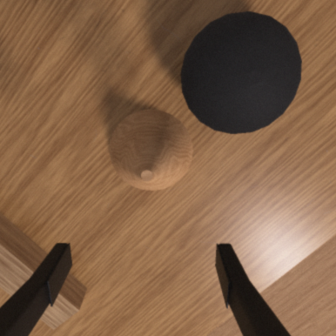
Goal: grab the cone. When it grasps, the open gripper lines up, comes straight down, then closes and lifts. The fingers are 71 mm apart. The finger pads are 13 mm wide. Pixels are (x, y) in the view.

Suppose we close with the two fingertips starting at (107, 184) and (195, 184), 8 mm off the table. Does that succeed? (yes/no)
no
